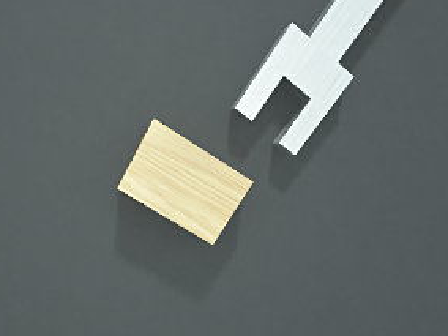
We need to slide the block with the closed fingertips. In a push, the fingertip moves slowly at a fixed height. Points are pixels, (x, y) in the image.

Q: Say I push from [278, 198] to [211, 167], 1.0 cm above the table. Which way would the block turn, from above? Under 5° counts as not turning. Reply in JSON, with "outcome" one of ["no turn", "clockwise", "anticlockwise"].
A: {"outcome": "anticlockwise"}
